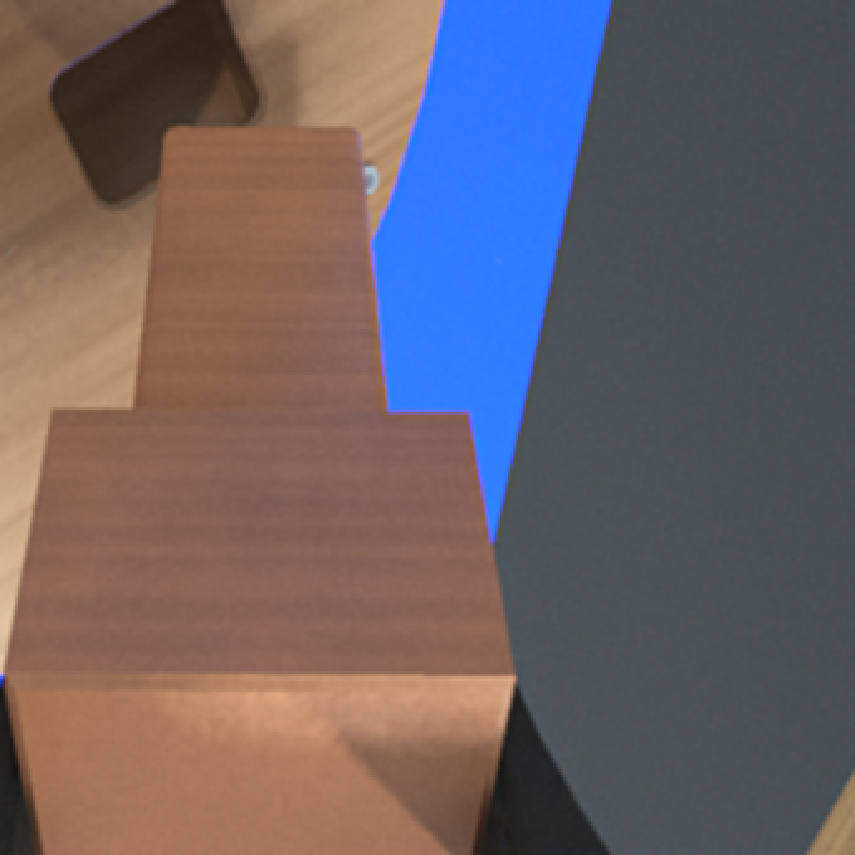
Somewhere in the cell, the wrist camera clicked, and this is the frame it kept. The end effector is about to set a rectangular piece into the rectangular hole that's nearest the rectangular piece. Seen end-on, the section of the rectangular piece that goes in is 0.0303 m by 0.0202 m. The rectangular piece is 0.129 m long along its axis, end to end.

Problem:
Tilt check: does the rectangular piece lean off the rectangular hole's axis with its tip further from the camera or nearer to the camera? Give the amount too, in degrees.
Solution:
19° further
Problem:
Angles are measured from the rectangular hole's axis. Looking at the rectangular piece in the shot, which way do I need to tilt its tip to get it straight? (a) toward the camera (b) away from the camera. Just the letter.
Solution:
a
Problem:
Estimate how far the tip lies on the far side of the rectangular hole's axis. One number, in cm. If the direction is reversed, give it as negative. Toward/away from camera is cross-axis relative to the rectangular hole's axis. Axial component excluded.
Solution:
+0.9
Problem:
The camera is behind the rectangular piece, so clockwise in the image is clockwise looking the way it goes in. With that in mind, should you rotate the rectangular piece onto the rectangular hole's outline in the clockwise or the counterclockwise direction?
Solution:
Rotate it in the counterclockwise direction.
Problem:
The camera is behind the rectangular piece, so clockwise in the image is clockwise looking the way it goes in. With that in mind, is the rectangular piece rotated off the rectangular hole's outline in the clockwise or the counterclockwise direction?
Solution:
It's rotated off in the clockwise direction.
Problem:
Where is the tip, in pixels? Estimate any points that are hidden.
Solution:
(262, 185)
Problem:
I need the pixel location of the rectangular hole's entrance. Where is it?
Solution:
(161, 99)
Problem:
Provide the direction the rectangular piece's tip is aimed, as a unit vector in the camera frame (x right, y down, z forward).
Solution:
[0.01, -0.72, 0.69]
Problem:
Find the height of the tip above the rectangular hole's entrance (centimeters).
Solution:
2.6
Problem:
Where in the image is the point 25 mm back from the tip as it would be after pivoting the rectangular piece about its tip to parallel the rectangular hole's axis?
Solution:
(341, 232)
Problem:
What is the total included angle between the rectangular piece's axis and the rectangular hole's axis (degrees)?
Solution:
29
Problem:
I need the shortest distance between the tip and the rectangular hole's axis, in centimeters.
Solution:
1.0
